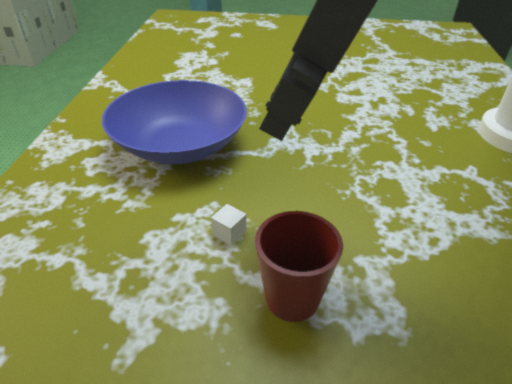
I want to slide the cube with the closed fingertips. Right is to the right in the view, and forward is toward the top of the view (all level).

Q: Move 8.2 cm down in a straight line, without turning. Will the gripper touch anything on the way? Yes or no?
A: No
